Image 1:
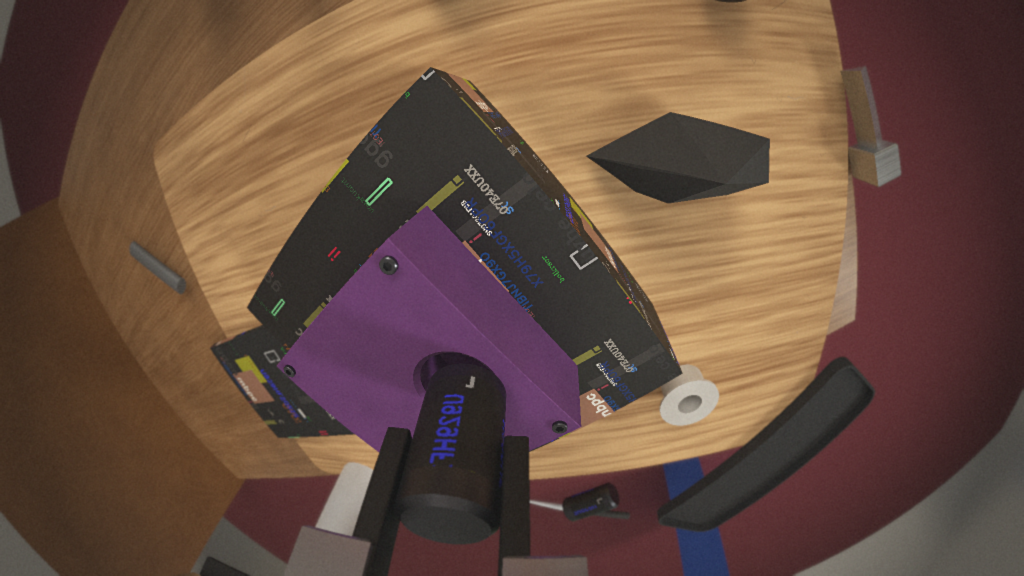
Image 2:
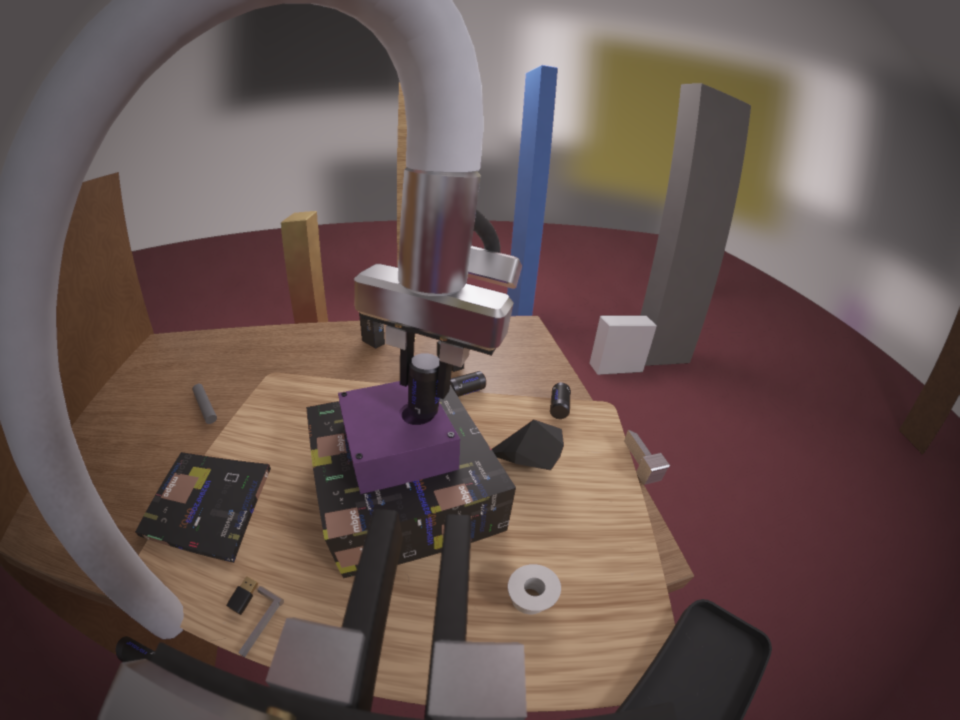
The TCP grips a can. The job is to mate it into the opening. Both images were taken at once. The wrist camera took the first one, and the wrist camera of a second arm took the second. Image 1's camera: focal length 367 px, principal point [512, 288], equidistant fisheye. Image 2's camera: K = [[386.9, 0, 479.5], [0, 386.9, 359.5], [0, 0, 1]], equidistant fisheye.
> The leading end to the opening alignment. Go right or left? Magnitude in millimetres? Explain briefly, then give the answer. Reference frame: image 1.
Leading end at [467, 389], opening at [456, 387]
Gap along the axis ≈ 2.6 mm
Pushed straight in, it lands at [469, 384]
Its miss has a component of 11.3 px right
Scale that way ≈ 3.03 px/mm
Offset = 11.3 / 3.03 = 3.7 mm
Answer: Left, 3.7 mm
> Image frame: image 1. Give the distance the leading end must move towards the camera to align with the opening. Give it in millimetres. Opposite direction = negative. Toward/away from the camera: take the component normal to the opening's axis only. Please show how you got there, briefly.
Image 1: leading end at [467, 389], opening at [456, 387]
Image 2: leading end at [422, 410], opening at [417, 412]
Let g be the gap along the axis, d the offset away from image 1's camera, and s the offset to the right in image 1
s ≈ 3.7 mm
In image 1 it looks -0.4 mm out along the axis: 0.71 g + 0.71 d - 0.01 s = -0.4
In image 2 it looks 1.8 mm out along the axis: 0.77 g - 0.47 d - 0.44 s = 1.8
Solving: g = 2.6 mm, d = -3.1 mm
Answer: -3.1
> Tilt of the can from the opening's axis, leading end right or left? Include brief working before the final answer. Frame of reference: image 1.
Leading end at [467, 389]
30 mm back along its center line: [455, 465]
If it were straight, that would be at [446, 464]
The difference has a component of 8.7 px right
At about 3.8 px/mm, that's 8.7 / 3.8 = 2.3 mm
Its back end leans asin(2.3 / 30) = 4° that way, so its leading end points left
Answer: Left
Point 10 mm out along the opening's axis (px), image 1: [449, 408]
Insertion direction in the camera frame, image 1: [0.10, -0.46, 0.88]
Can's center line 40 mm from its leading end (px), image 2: [425, 370]
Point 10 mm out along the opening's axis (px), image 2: [416, 403]
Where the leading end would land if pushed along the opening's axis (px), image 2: [423, 412]
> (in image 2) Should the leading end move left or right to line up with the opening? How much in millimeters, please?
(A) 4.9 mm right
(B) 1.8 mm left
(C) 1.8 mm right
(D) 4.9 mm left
D
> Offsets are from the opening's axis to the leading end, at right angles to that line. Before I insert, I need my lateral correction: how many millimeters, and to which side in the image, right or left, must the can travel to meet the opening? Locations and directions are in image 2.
4.9 mm, left
